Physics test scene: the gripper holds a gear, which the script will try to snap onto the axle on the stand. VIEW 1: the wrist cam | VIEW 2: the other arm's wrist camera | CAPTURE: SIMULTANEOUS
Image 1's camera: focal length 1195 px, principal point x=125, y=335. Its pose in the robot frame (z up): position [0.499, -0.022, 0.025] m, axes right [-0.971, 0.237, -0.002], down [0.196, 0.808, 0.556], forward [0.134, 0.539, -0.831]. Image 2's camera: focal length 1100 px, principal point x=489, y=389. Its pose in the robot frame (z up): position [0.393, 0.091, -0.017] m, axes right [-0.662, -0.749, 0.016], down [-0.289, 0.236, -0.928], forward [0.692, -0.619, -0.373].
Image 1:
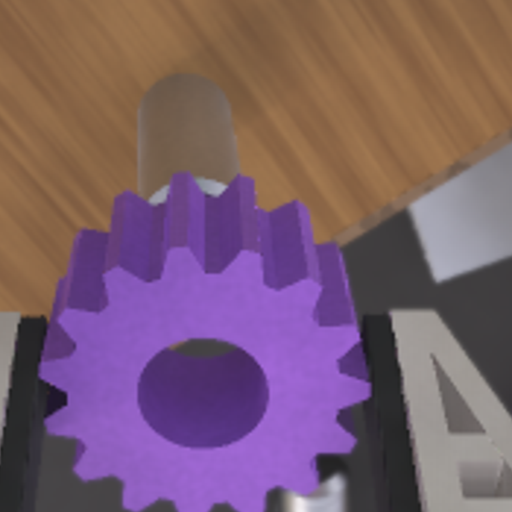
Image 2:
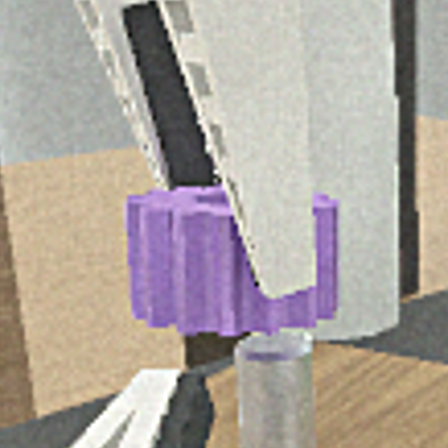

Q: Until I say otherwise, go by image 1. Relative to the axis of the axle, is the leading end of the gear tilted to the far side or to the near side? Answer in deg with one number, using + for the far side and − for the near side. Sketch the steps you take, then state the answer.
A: Leading end at x=202, y=307
10 mm back along its center line: x=202, y=373
If it were straight, that would be at x=209, y=380
The difference has a component of 6.9 px to the near side
At about 10.96 px/mm, that's 6.9 / 10.96 = 0.6 mm
Its tail end leans asin(0.6 / 10) = 3° that way, so its leading end points to the far side
Answer: +3
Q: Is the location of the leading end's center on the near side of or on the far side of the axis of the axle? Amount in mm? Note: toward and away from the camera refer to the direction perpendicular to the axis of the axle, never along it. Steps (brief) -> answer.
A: Image 1: leading end at x=202, y=307, axle at x=194, y=233
Image 2: leading end at x=237, y=310, axle at x=272, y=342
Let g be the gap along the axis, d the offset away from image 1's camera, and s the offset to the right in image 1
s ≈ 0.1 mm
In image 1 it looks 6.0 mm out along the axis: 0.49 g + 0.87 d = 6.0
In image 2 it looks 3.9 mm out along the axis: 0.94 g - 0.13 d - 0.3 s = 3.9
Solving: g = 4.8 mm, d = 4.2 mm
Answer: 4.2 mm to the far side
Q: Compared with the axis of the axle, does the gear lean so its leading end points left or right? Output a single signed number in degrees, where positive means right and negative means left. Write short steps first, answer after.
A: Leading end at x=202, y=307
10 mm back along its center line: x=202, y=373
If it were straight, that would be at x=209, y=380
The difference has a component of 6.1 px left
At about 13.47 px/mm, that's 6.1 / 13.47 = 0.5 mm
Its tail end leans asin(0.5 / 10) = 3° that way, so its leading end points right
Answer: +3
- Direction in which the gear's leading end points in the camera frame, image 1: [0.05, -0.51, 0.86]
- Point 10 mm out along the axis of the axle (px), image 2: x=267, y=261
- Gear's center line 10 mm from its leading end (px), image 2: x=234, y=224
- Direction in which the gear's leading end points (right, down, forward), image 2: [-0.04, 0.95, 0.30]
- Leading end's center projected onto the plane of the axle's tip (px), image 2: x=239, y=348
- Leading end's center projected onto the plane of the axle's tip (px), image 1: x=199, y=277
